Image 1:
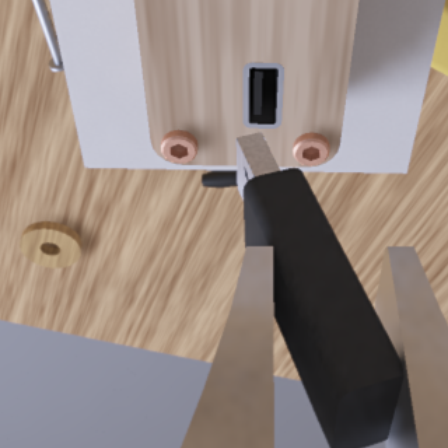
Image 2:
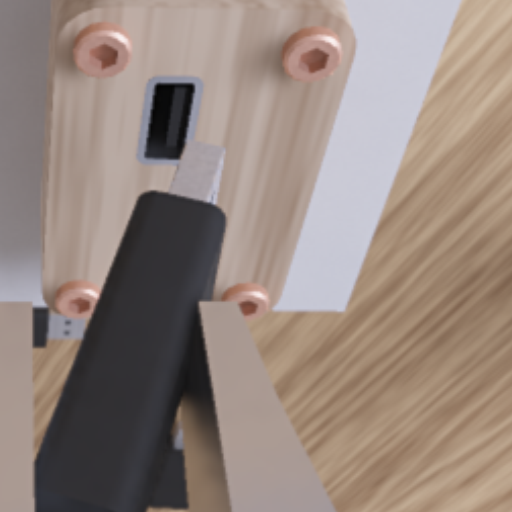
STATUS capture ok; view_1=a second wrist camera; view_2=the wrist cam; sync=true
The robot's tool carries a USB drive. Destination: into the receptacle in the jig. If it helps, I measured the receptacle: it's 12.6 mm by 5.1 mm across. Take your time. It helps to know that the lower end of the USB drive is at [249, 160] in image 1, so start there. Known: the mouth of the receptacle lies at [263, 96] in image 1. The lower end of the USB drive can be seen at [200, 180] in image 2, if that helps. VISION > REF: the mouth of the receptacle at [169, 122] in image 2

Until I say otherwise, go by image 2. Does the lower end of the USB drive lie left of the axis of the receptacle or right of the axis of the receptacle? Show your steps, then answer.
Tip at [200, 180], receptacle at [169, 122]
Gap along the axis ≈ 13.6 mm
Pushed straight in, it lands at [189, 105]
Its miss has a component of 22.8 px right
Scale that way ≈ 8.06 px/mm
Offset = 22.8 / 8.06 = 2.8 mm
Answer: Right
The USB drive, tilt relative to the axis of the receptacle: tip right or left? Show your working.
Tip at [200, 180]
30 mm back along its center line: [133, 373]
If it were straight, that would be at [229, 386]
The difference has a component of 93.5 px left
At about 9.97 px/mm, that's 93.5 / 9.97 = 9.4 mm
Its tail end leans asin(9.4 / 30) = 18° that way, so its tip points right
Answer: Right
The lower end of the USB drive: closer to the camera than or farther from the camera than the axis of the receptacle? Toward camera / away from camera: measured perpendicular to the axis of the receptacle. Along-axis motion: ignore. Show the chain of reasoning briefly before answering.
Image 2: tip at [200, 180], receptacle at [169, 122]
Image 1: tip at [249, 160], receptacle at [263, 96]
Let g be the gap along the axis, d the offset away from image 2's camera, and s the offset to the right in image 2
s ≈ 2.8 mm
In image 2 it looks 7.3 mm out along the axis: 0.66 g + 0.76 d - 0.01 s = 7.3
In image 1 it looks 10.6 mm out along the axis: 0.62 g - 0.76 d + 0.16 s = 10.6
Solving: g = 13.7 mm, d = -2.2 mm
Answer: Closer
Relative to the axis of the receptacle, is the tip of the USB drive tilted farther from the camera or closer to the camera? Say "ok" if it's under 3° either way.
Farther
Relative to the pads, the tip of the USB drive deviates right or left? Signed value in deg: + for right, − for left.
19
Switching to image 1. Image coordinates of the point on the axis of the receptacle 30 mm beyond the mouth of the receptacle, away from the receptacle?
[262, 221]
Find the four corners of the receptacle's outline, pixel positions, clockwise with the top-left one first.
[248, 67], [278, 67], [276, 124], [248, 123]
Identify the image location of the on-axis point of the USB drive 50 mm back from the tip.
[365, 409]
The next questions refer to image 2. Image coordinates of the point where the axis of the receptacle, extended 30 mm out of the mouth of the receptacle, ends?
[191, 301]
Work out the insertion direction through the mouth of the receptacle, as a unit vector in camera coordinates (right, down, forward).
[0.00, -0.77, 0.63]
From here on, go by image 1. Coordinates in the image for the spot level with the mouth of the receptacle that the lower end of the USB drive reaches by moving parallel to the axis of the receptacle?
[250, 108]
